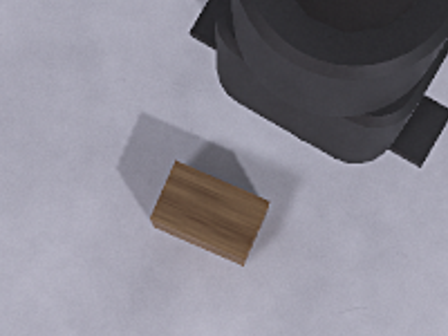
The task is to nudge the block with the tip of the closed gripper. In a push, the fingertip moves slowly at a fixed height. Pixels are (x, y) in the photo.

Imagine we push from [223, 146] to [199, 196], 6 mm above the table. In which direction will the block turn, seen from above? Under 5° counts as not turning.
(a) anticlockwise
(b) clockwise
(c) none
a
